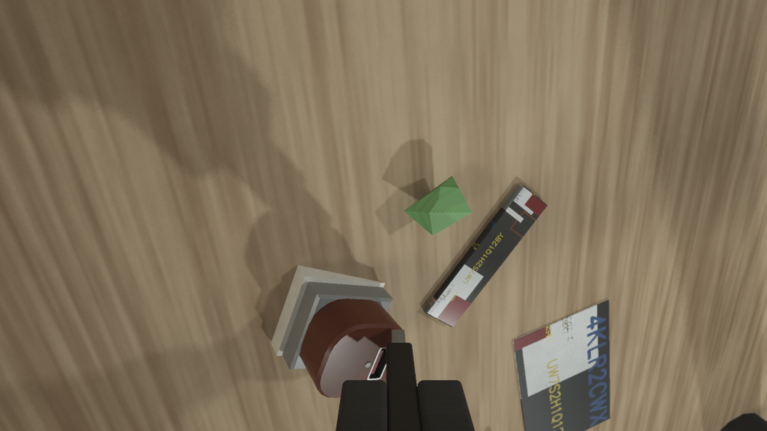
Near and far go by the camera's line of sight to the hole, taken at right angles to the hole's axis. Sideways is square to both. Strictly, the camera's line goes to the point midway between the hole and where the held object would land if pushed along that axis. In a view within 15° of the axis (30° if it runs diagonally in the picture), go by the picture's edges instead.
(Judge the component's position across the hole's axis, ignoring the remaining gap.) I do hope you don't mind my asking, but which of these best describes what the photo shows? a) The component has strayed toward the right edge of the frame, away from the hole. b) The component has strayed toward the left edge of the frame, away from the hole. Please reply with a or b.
a
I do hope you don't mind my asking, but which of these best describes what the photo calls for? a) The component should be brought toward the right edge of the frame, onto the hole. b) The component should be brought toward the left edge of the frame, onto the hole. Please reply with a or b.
b
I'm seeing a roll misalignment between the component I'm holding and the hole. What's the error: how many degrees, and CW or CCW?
21° CCW
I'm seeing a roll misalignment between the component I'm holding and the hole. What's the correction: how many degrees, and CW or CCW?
21° CW
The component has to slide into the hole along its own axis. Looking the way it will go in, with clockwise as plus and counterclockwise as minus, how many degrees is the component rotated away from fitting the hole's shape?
-21°
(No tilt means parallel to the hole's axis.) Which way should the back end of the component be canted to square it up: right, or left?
It should be canted right.
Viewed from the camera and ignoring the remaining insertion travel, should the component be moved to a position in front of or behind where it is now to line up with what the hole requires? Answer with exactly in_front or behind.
behind
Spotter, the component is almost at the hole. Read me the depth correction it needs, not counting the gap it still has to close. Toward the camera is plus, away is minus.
-5.5 mm
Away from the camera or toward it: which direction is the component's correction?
Away from the camera.
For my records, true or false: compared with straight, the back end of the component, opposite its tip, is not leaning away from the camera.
True
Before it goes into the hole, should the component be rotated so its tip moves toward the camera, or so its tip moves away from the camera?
It should be rotated so its tip moves toward the camera.
